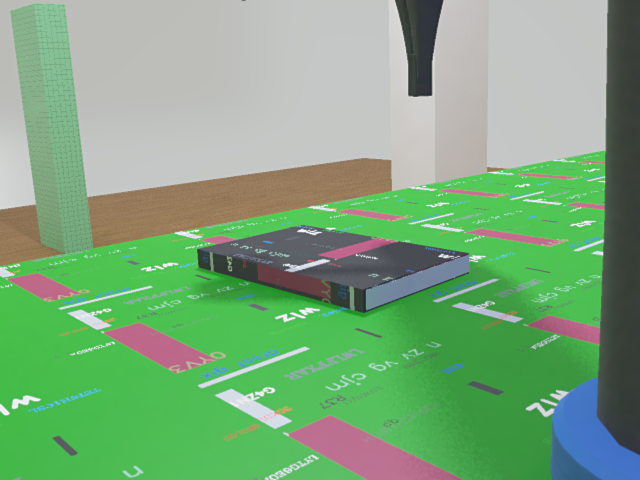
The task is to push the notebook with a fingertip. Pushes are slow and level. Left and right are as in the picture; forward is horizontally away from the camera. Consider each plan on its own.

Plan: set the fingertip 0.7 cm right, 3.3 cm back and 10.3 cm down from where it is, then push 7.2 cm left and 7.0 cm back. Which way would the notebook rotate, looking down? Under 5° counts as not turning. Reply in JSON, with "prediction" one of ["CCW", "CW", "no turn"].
{"prediction": "CW"}

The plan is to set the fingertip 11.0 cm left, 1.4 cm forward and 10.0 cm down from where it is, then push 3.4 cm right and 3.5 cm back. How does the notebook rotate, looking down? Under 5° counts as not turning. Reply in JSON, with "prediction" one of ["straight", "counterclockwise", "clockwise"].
{"prediction": "clockwise"}

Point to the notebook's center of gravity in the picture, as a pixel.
(327, 260)

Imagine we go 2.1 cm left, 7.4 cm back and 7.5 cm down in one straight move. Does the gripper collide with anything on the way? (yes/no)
no

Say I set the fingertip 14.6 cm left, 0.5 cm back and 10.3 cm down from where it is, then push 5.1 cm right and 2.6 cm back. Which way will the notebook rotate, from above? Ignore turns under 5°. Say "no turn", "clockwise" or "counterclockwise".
clockwise

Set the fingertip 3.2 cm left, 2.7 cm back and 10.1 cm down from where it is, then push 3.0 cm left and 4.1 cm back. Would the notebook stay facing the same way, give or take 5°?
Yes

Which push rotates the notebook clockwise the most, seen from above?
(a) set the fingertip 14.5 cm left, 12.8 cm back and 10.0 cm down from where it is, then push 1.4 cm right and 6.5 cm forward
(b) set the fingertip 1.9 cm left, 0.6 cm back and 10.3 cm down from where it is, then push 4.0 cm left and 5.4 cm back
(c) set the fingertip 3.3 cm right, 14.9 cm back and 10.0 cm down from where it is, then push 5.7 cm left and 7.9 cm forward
(a)

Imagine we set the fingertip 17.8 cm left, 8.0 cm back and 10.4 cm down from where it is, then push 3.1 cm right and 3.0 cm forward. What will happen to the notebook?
It slides, and turns clockwise by about 10° (seen from above).

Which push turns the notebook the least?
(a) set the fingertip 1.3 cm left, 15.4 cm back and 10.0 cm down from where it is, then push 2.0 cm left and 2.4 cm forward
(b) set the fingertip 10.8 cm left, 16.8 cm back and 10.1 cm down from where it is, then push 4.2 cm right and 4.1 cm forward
(a)
